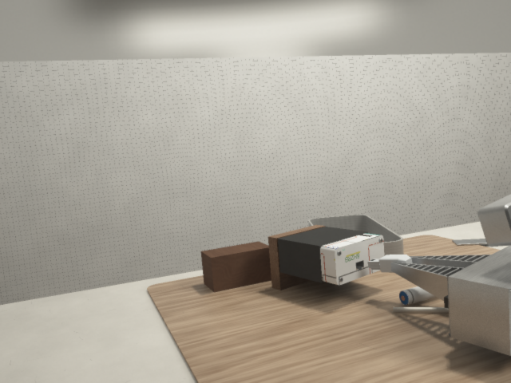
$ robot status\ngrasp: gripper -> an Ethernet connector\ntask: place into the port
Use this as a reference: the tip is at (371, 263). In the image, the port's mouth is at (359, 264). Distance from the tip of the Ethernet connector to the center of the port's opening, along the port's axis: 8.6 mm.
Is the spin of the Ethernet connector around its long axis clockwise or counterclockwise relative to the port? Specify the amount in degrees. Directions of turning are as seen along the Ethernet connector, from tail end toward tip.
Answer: Can't tell exactly from this view: probably between 8° clockwise and 24° counterclockwise. A closer look or another angle would help.
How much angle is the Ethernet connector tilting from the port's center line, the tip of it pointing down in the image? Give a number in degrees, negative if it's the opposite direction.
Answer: 9
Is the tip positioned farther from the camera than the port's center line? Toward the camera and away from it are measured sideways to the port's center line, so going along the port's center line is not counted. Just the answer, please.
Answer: Yes
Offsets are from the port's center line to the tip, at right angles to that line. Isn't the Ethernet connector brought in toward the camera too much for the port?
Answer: No
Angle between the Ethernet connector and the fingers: 11°
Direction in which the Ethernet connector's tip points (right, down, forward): [-0.69, 0.11, 0.72]
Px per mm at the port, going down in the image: 1.0
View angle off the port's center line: 51°
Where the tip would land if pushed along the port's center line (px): (364, 262)
